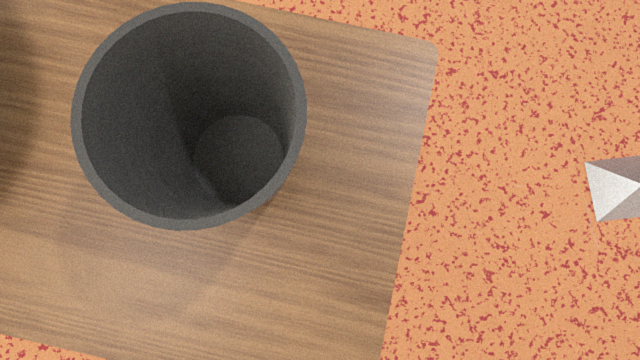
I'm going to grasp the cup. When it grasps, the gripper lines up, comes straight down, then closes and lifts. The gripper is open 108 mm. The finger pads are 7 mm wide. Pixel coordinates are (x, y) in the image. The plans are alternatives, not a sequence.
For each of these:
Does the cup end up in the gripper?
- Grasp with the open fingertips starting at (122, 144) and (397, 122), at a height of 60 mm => No.
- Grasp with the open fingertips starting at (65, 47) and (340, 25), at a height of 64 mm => No.
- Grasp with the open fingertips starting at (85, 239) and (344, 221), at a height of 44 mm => No.
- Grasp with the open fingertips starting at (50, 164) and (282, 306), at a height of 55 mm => No.
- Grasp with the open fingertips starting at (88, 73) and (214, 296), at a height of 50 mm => No.
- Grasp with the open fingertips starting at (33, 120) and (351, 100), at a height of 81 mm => Yes.
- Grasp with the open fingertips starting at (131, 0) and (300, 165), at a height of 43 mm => No.
